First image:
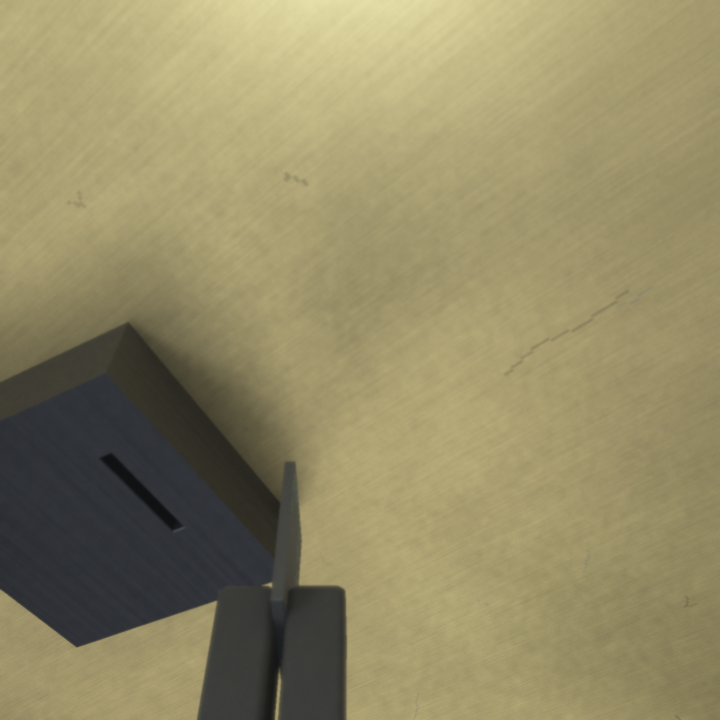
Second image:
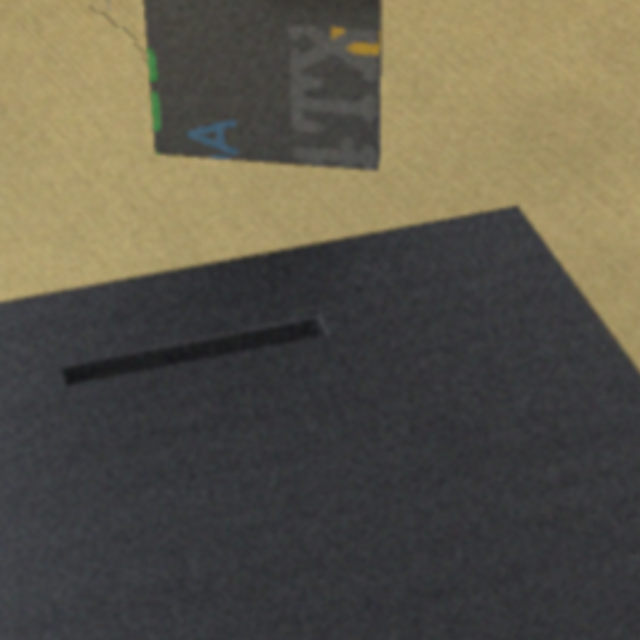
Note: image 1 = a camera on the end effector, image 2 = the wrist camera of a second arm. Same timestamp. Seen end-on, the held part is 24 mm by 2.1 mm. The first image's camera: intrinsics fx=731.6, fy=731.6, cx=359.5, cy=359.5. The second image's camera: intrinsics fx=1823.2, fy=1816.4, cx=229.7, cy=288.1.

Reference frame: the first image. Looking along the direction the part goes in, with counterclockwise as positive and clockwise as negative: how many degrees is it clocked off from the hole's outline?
-27°

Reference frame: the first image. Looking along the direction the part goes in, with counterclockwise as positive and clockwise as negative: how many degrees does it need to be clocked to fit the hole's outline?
27°

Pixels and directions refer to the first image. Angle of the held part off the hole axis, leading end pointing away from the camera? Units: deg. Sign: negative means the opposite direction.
0
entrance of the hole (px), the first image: (143, 494)
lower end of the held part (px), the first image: (293, 502)
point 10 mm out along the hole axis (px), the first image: (132, 532)
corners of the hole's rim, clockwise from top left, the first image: (99, 458), (111, 453), (184, 527), (172, 531)
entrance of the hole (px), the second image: (195, 349)
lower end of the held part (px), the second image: (266, 158)
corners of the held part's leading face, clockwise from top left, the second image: (159, 145), (380, 161), (378, 172), (154, 155)
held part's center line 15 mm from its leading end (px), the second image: (262, 33)
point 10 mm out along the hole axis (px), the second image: (189, 262)
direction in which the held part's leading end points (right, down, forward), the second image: [0.04, 0.81, 0.59]
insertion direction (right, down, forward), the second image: [0.04, 0.81, 0.59]
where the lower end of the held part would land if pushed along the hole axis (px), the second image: (267, 172)
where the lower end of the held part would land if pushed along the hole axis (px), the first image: (294, 496)
